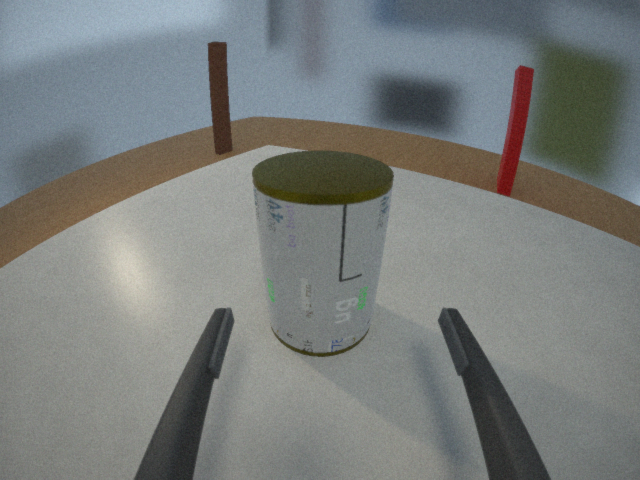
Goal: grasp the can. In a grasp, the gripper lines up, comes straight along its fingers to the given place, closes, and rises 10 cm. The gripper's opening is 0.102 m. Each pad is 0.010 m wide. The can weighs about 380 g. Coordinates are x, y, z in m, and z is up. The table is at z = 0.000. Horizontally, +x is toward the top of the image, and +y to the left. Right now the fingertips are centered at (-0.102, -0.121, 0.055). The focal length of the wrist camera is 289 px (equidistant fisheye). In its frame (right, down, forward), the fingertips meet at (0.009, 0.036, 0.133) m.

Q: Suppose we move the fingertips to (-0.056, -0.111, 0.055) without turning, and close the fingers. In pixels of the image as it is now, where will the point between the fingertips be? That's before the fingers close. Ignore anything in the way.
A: (319, 260)

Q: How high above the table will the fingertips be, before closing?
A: 0.055 m

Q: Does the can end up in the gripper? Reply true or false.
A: true
